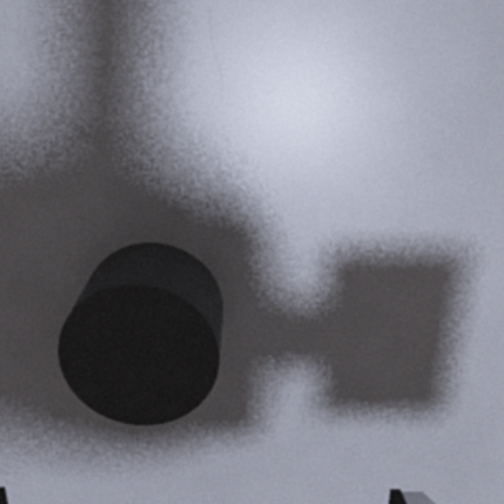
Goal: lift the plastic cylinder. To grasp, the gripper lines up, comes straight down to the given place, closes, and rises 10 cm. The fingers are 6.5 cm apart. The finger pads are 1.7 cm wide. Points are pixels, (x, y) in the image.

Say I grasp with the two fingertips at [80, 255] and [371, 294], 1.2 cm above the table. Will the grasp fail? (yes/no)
yes
